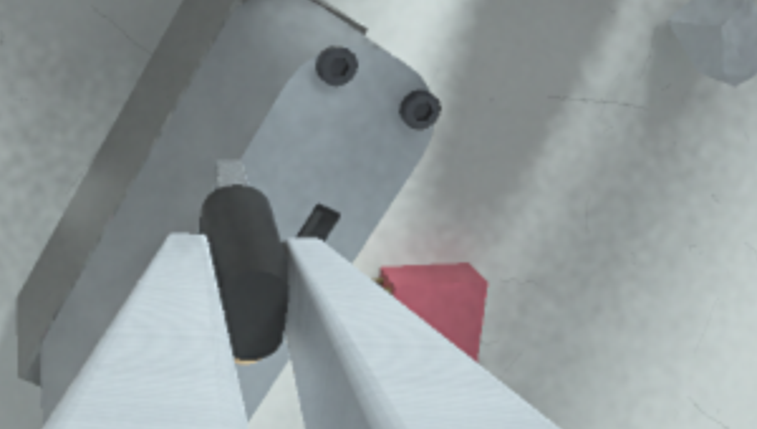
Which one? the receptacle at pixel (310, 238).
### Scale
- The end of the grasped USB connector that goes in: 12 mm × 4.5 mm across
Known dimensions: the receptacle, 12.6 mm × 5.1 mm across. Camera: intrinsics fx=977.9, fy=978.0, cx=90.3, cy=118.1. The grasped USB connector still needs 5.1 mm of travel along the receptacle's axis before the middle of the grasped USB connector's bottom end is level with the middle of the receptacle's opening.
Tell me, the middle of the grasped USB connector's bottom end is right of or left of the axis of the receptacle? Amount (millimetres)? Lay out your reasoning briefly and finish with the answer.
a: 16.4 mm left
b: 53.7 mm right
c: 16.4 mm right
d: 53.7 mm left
Tip at (225, 193), receptacle at (310, 238)
Gap along the axis ≈ 5.1 mm
Pushed straight in, it lands at (219, 181)
Its miss has a component of 95.4 px left
Scale that way ≈ 5.83 px/mm
Offset = 95.4 / 5.83 = 16.4 mm
Final answer: a
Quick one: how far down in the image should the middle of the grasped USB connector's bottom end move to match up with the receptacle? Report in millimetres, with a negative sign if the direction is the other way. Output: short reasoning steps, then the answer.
Tip at (225, 193), receptacle at (310, 238)
Gap along the axis ≈ 5.1 mm
Pushed straight in, it lands at (219, 181)
Its miss has a component of 60.8 px up in the image
Scale that way ≈ 5.47 px/mm
Offset = 60.8 / 5.47 = 11.1 mm
Final answer: 11.1
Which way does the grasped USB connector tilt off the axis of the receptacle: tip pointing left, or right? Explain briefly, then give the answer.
Tip at (225, 193)
30 mm back along its center line: (247, 299)
If it were straight, that would be at (273, 280)
The difference has a component of 24.3 px left
At about 7.42 px/mm, that's 24.3 / 7.42 = 3.3 mm
Its rear end leans asin(3.3 / 30) = 6° that way, so its tip points right
Final answer: Right
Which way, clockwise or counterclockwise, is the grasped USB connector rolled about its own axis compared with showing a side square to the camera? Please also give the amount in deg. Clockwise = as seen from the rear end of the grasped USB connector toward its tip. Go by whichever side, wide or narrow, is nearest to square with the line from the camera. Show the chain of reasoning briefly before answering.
Across its tip, its midline runs from (211, 192) to (239, 193)
Square to the camera, that would run from (211, 195) to (239, 190)
So it's rolled about 15° clockwise
Final answer: Clockwise, 15 degrees
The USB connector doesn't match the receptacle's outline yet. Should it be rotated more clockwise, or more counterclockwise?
It should be rotated more clockwise.
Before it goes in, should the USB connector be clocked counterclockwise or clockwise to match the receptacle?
clockwise
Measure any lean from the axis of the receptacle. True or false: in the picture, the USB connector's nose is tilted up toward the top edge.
True
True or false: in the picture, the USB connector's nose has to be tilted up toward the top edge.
False
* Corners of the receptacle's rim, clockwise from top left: (317, 202), (342, 214), (303, 274), (279, 262)
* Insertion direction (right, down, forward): [-0.08, -0.31, 0.95]
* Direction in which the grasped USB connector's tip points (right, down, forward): [0.03, -0.40, 0.91]
